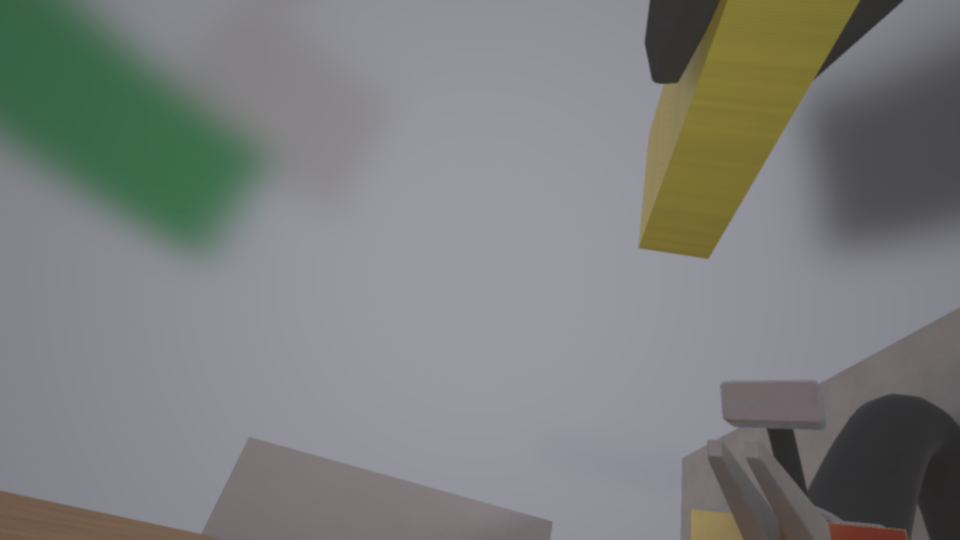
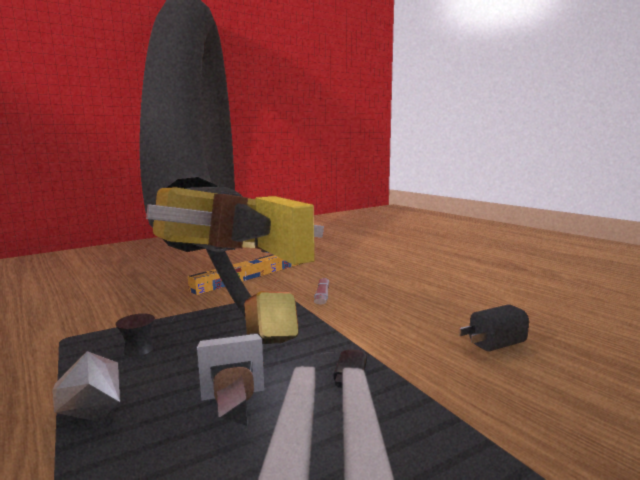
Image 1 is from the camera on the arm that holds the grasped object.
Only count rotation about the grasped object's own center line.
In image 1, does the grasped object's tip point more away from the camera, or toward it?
Away
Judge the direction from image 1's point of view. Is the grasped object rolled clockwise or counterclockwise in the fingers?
Clockwise
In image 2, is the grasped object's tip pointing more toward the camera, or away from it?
Toward
